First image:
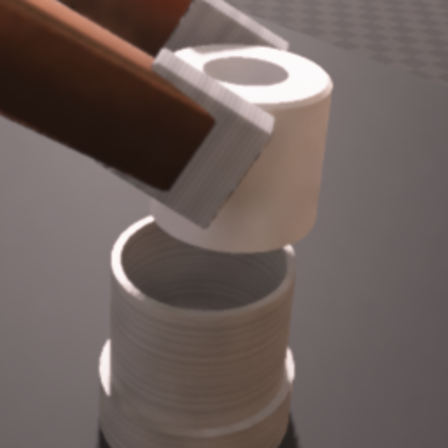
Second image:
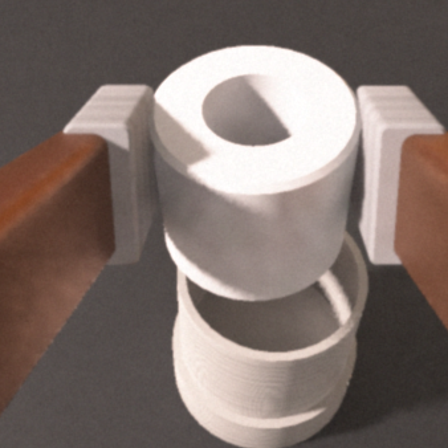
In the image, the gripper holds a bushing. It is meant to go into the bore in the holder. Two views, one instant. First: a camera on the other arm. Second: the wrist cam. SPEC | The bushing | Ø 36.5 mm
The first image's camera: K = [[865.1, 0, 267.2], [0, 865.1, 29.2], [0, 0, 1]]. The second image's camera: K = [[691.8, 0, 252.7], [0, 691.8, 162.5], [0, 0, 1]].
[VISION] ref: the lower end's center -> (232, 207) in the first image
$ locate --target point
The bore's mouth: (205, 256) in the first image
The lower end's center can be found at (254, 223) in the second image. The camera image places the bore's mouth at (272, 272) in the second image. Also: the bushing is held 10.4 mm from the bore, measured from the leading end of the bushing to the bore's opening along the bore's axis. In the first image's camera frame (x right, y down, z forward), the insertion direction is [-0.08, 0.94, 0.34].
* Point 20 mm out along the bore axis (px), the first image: (210, 176)
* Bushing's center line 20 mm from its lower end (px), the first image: (240, 123)
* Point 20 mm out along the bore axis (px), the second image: (279, 213)
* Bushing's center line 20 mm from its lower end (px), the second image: (254, 155)
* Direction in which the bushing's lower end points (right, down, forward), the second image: [0.00, 0.68, 0.73]
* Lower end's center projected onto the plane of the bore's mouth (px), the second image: (252, 252)
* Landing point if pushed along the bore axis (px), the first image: (229, 248)
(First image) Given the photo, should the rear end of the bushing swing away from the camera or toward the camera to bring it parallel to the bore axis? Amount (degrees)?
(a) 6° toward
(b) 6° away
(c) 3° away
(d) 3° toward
d
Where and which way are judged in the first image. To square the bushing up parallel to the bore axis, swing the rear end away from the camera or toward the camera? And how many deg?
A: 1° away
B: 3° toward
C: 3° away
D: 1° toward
B
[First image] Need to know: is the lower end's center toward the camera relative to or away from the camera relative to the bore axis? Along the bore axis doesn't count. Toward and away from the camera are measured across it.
Away
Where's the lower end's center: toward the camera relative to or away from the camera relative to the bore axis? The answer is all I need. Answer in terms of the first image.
Away
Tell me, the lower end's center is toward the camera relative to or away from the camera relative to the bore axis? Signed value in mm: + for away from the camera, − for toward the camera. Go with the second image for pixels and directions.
4
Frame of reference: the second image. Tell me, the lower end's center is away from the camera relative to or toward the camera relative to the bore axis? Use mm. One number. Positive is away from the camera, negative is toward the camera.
4
